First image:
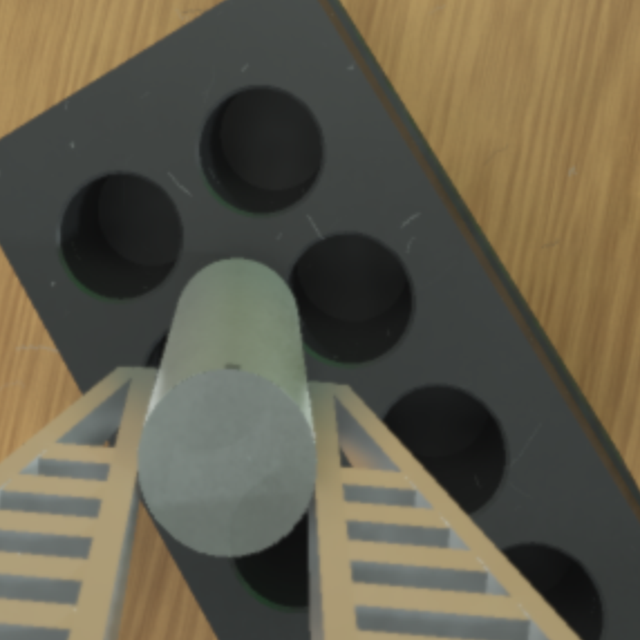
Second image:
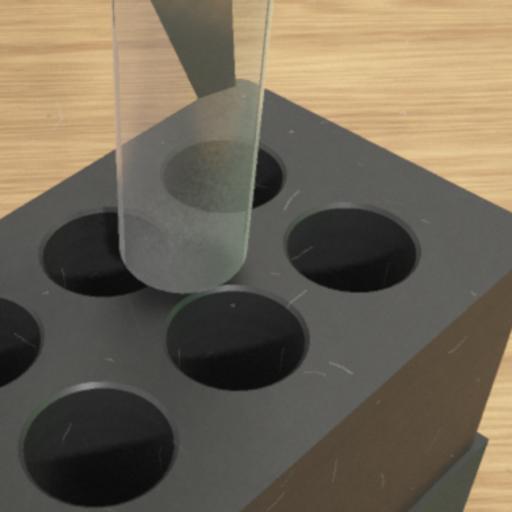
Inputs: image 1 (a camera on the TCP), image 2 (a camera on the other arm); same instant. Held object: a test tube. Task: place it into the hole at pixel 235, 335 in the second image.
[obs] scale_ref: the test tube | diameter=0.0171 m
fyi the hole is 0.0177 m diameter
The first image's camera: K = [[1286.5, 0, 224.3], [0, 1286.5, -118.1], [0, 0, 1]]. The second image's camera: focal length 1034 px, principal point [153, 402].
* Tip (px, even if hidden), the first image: [237, 319]
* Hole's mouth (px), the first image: [348, 299]
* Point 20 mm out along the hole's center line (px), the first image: [344, 334]
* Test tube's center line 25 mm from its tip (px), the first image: [233, 367]
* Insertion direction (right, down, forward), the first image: [0.12, 0.10, 0.99]
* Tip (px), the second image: [183, 250]
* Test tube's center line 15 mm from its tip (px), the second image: [186, 164]
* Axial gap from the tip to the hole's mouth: 0.0018 m
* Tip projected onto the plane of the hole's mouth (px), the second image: [183, 260]
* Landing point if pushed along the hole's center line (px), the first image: [238, 316]
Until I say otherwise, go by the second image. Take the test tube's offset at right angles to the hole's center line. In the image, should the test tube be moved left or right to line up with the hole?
Right
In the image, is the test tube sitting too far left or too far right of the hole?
Left
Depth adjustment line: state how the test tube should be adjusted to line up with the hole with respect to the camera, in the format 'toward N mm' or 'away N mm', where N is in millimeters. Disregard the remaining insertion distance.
toward 14.0 mm
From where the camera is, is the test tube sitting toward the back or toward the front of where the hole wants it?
back
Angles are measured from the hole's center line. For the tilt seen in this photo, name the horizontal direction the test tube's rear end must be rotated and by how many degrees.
Left, 2°
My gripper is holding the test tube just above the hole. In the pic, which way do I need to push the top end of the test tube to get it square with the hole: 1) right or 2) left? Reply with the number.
2
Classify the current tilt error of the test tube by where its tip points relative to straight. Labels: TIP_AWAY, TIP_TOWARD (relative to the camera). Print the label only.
TIP_AWAY
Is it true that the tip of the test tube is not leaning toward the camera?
Yes
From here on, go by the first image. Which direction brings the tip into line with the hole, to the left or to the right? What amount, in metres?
0.0155 m right
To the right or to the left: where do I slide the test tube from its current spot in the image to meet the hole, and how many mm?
To the right, 15.5 mm
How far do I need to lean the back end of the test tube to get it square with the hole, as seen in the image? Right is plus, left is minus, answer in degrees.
-5°
